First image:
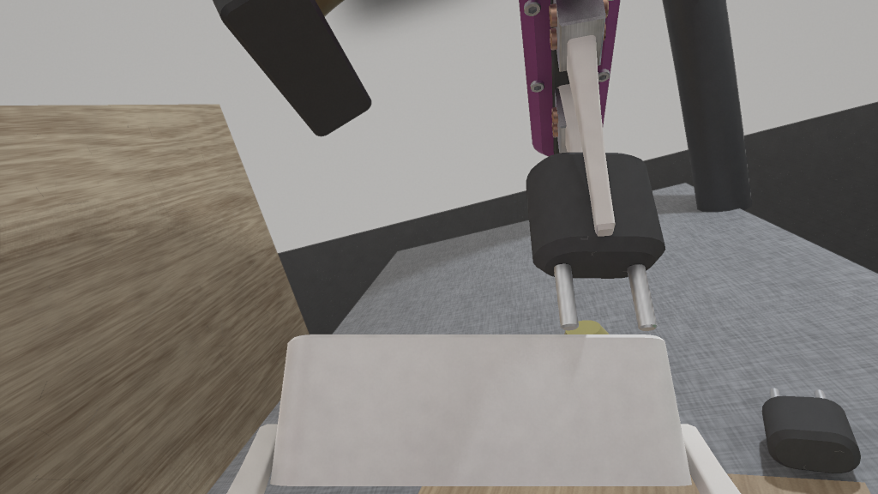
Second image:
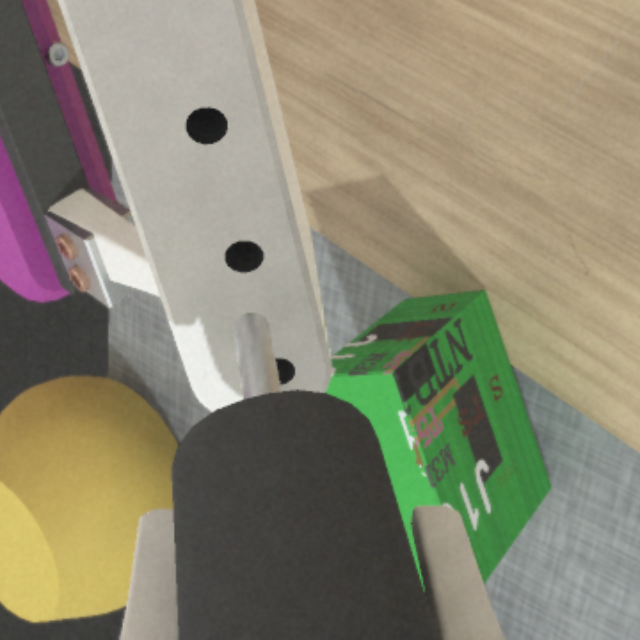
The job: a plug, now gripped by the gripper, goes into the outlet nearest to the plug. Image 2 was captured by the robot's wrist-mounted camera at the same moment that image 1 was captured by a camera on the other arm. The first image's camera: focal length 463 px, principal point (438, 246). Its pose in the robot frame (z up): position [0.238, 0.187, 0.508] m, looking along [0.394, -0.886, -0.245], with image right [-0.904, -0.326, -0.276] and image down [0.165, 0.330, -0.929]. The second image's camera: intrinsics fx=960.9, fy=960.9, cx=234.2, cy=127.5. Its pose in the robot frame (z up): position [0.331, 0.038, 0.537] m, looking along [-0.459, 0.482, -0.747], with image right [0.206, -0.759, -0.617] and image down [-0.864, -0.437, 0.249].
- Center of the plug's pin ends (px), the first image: (608, 328)
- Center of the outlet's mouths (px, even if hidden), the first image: (578, 343)
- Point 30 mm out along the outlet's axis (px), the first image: (565, 231)
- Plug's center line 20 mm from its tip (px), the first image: (596, 254)
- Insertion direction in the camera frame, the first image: [0.00, 0.92, -0.39]
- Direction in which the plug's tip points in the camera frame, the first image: [-0.01, 0.89, -0.45]
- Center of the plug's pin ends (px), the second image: (267, 380)
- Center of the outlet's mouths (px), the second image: (261, 316)
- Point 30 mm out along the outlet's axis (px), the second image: (274, 512)
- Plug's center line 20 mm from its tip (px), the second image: (289, 508)
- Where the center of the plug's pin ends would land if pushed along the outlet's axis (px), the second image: (265, 362)
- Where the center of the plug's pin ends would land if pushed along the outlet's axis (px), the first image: (611, 343)
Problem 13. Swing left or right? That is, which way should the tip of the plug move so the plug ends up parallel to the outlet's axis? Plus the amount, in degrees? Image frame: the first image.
1° left
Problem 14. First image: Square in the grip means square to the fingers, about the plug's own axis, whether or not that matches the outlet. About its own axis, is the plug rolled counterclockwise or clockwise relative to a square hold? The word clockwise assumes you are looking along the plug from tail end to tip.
Counterclockwise
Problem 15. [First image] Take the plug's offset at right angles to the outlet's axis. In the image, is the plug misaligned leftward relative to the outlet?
No
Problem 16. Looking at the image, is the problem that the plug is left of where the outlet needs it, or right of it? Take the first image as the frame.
It's right of it.
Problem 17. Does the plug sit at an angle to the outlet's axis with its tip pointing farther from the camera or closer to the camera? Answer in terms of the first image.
Closer
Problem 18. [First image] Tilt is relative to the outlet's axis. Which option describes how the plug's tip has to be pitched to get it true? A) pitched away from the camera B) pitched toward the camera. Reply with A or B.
A
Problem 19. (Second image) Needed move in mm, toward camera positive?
7.6 mm
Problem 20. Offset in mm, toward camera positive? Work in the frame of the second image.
-7.6 mm
